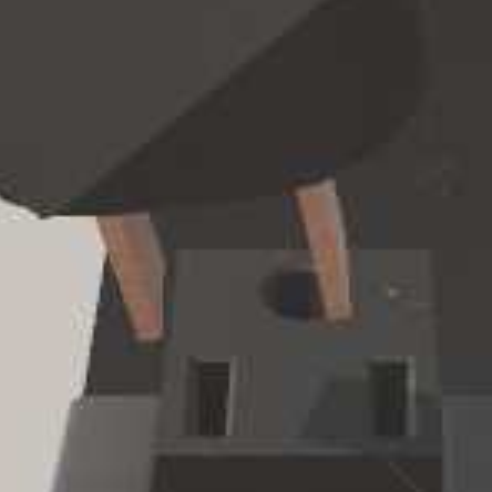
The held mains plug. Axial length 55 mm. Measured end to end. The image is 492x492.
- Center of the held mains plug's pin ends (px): (244, 230)
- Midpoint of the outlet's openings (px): (302, 344)
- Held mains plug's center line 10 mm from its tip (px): (219, 139)
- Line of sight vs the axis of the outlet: 49°
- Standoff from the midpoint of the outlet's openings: 10 mm
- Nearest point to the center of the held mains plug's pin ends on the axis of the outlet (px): (301, 231)
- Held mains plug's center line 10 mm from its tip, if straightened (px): (241, 110)
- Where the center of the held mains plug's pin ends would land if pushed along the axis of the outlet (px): (247, 344)
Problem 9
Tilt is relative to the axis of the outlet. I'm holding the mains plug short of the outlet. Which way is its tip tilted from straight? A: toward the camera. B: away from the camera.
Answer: B
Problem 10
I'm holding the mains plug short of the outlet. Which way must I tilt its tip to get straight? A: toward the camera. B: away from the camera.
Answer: A
